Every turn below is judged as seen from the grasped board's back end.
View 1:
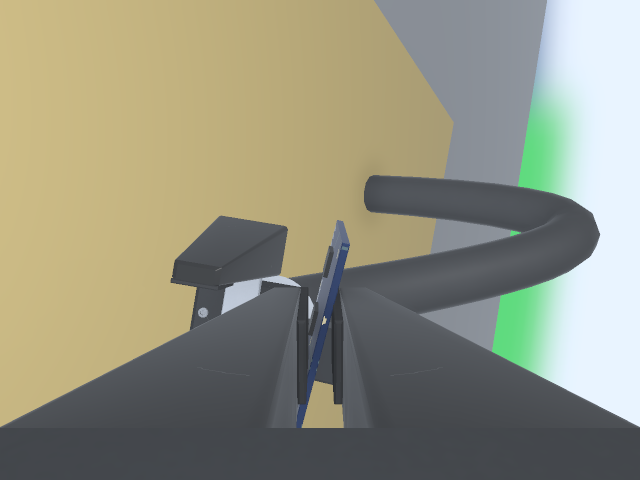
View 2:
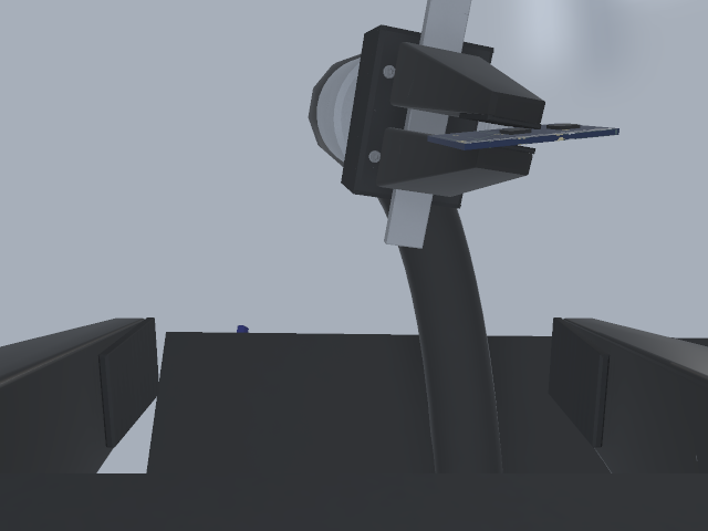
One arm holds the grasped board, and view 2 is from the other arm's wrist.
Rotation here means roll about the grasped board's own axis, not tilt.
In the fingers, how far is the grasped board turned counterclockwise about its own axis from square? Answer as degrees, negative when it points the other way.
-14
